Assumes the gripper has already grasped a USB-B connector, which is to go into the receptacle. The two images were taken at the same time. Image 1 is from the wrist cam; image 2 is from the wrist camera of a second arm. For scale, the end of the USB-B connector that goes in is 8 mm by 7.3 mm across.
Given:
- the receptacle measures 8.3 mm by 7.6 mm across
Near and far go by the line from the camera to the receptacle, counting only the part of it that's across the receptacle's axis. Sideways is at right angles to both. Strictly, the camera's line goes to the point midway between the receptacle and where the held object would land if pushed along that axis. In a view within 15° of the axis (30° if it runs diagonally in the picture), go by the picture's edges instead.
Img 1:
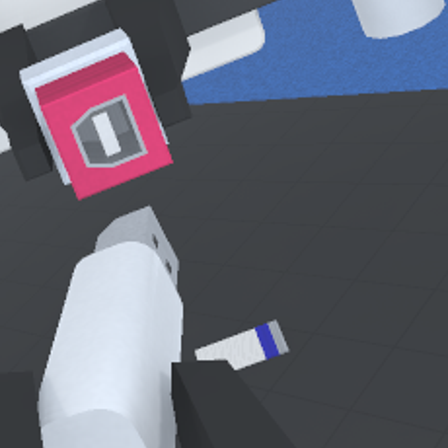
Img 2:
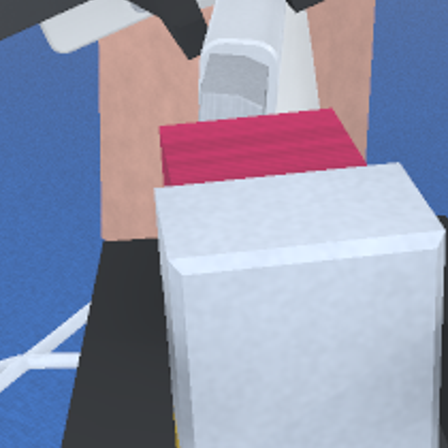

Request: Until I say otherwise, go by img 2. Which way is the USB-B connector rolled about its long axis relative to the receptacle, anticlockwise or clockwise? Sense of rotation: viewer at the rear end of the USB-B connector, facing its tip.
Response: Anticlockwise
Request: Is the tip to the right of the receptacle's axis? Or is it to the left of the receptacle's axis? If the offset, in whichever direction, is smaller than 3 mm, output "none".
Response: none
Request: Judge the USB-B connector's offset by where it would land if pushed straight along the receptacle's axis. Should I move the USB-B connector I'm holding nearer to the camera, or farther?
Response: I should move it nearer.
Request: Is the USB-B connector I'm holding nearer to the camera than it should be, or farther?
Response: It's farther than it should be.
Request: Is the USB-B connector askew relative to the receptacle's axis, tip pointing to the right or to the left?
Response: Left
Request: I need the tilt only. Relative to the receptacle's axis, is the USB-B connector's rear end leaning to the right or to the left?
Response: Right
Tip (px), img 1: [136, 243]
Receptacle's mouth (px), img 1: [107, 135]
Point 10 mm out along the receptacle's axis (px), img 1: [117, 154]
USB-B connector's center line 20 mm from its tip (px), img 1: [121, 328]
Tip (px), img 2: [230, 127]
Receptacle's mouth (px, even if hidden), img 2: [248, 194]
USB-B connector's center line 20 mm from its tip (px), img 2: [242, 59]
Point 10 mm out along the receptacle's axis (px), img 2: [230, 144]
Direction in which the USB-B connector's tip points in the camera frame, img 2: [-0.19, 0.39, -0.90]
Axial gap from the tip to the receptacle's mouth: 0.0263 m
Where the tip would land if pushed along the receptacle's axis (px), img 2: [276, 251]
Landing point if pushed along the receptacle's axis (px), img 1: [107, 178]
